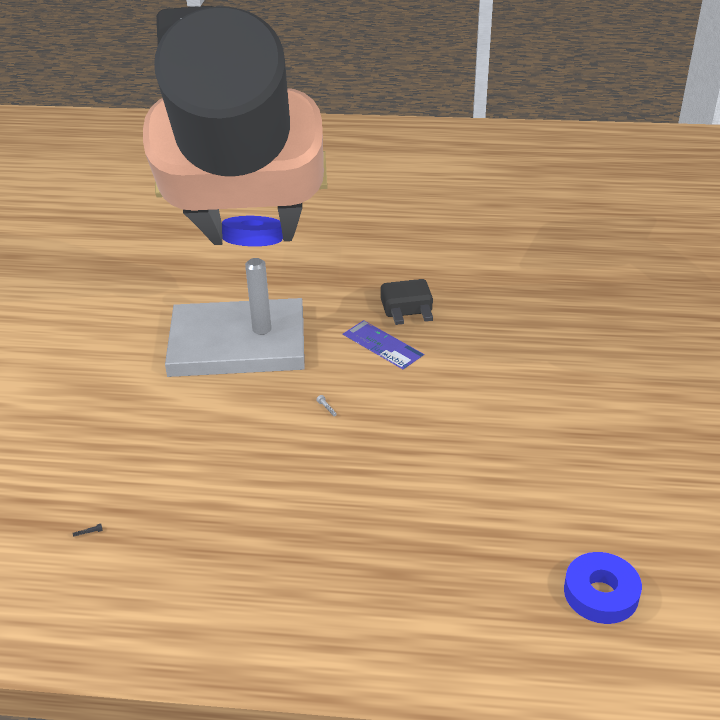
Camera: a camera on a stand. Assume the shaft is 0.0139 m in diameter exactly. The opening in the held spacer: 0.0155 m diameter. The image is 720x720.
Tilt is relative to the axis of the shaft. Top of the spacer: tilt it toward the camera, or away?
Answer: Toward

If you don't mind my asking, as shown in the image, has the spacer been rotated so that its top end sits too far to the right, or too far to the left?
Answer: Its top end sits 6° too far to the right.

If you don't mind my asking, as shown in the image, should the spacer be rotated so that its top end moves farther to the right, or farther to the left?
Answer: Its top end should move 6° farther to the left.

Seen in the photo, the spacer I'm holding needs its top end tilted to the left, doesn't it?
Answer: Yes
